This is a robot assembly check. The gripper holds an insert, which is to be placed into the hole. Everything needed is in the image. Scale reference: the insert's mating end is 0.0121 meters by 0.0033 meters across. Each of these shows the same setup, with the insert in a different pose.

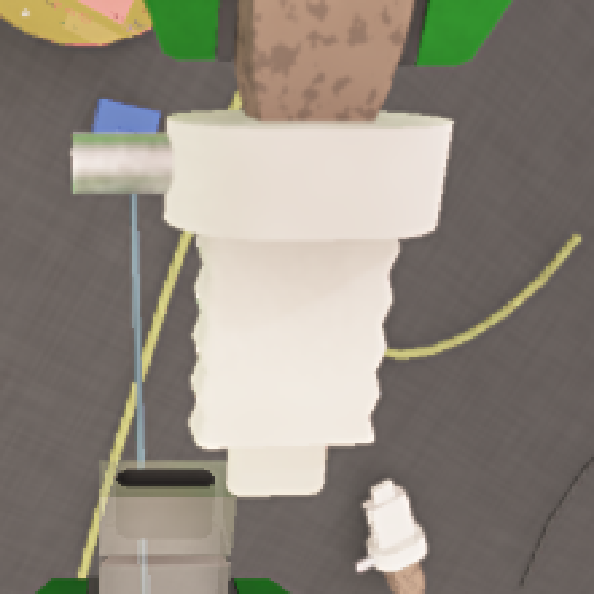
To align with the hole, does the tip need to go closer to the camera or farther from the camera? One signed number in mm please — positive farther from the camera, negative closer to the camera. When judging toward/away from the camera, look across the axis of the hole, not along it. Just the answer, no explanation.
+4.6

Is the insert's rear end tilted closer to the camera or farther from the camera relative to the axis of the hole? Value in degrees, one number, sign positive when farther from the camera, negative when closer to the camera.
+2

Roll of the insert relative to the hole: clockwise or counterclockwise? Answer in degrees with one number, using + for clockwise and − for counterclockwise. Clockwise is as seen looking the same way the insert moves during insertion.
-3

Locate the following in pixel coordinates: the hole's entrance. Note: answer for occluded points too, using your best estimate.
(165, 478)

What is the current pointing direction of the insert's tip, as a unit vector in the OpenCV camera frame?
[0.00, 0.93, 0.37]

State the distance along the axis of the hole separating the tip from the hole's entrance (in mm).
3.2 mm

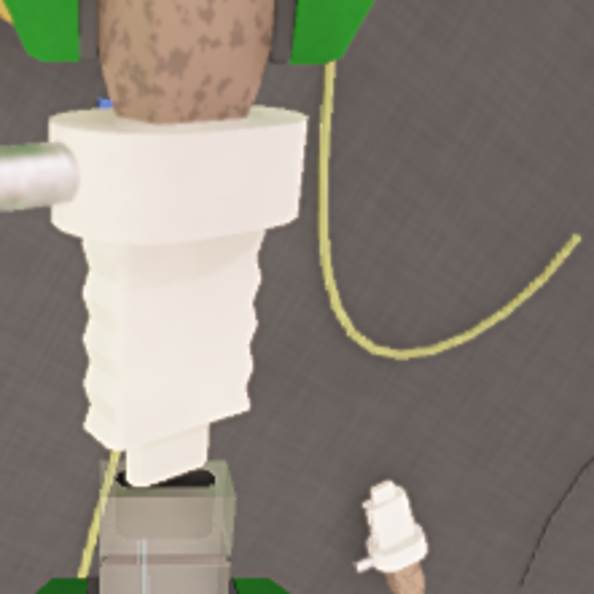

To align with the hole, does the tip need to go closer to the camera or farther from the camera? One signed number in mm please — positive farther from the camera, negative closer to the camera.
+2.3

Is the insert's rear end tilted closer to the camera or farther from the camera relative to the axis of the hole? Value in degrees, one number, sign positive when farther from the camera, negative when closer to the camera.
0

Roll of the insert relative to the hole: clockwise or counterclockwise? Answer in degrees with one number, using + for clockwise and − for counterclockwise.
-31

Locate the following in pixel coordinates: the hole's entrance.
(165, 478)

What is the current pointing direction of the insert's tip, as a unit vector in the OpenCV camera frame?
[-0.01, 0.91, 0.40]

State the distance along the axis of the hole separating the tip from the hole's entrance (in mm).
2.8 mm

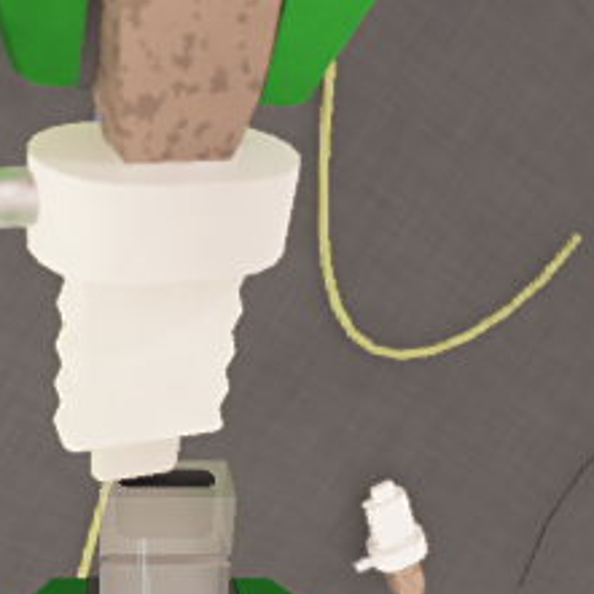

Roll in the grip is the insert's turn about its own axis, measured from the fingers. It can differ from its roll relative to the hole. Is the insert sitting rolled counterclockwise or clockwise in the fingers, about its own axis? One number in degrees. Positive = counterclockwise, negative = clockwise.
+1

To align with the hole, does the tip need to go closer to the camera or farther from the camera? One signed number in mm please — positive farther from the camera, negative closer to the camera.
-1.5

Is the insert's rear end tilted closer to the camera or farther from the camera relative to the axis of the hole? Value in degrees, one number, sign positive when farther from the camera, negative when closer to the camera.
-9

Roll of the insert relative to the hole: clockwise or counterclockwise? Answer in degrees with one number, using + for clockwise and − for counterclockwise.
-17

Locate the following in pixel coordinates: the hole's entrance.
(165, 478)

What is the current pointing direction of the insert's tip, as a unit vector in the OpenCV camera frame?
[-0.07, 0.84, 0.54]

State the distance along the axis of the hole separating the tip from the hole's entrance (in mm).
0.4 mm

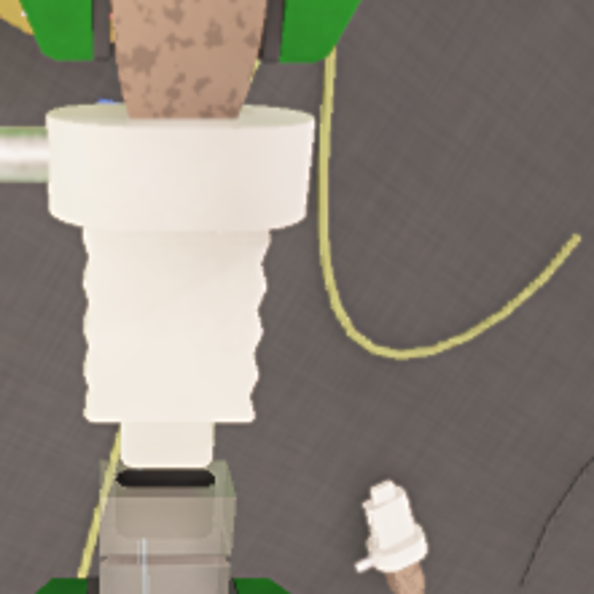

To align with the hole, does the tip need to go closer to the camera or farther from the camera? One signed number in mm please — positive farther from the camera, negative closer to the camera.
0.0

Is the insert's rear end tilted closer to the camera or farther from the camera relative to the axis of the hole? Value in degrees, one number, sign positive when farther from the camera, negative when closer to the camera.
0

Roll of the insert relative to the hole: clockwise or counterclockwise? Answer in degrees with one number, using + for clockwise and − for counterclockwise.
0

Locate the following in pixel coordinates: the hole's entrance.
(165, 478)

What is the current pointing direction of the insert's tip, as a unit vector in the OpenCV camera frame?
[-0.01, 0.91, 0.40]

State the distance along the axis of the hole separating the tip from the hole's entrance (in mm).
2.8 mm

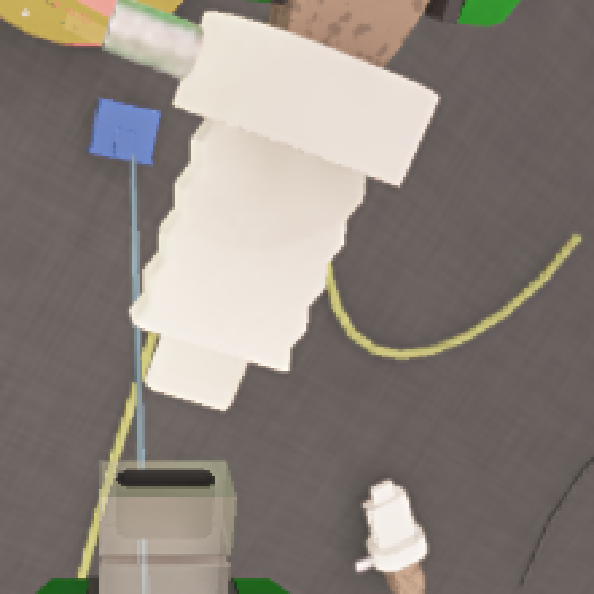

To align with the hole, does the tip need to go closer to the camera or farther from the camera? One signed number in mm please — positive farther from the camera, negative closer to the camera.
-3.6

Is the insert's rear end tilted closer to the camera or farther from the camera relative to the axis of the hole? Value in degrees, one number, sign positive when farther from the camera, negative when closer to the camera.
+8

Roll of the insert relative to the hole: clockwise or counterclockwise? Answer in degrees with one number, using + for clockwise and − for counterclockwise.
-4

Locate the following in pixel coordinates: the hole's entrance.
(165, 478)

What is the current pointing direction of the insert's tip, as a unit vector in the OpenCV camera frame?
[-0.33, 0.90, 0.29]

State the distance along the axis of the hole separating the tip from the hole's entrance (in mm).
10.8 mm

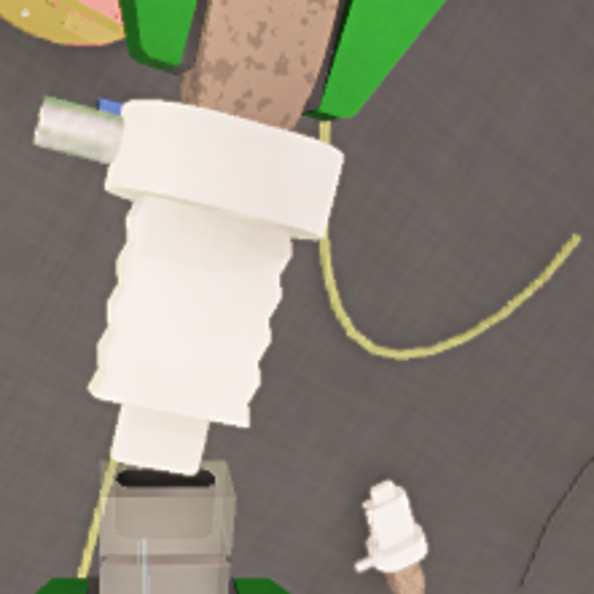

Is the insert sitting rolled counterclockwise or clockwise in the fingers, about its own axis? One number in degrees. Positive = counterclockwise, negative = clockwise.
-6

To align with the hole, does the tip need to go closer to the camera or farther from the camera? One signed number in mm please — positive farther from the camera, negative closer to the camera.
-0.3

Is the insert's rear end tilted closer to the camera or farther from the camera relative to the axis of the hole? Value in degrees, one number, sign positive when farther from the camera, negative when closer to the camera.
+19

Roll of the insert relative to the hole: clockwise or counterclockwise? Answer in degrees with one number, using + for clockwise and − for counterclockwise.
-6

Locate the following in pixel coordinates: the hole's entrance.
(165, 478)

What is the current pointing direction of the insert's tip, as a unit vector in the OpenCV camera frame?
[-0.22, 0.97, 0.09]

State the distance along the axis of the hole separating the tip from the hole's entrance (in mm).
1.8 mm

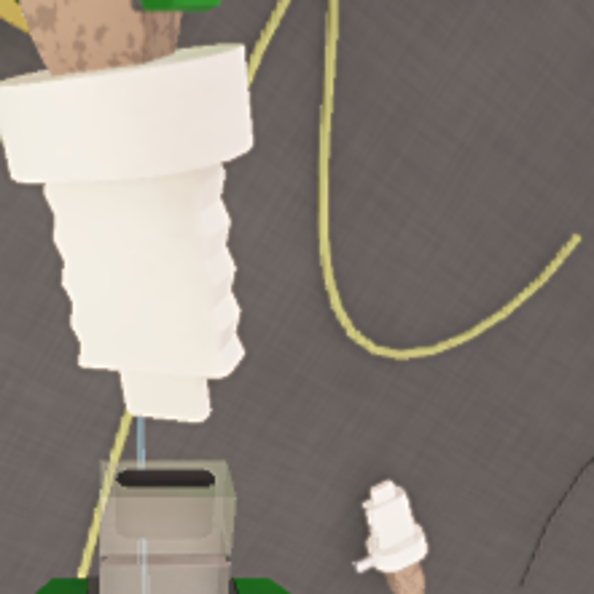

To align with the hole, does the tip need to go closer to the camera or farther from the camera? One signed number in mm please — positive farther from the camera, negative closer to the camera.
-3.4

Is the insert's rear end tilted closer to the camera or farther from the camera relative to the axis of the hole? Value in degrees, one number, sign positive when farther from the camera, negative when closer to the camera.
-1

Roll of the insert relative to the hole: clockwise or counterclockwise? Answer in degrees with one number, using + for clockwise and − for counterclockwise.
+28

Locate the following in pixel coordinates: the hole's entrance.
(165, 478)

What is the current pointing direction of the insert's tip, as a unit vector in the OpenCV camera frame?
[0.16, 0.90, 0.40]

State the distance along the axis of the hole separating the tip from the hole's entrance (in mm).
8.2 mm
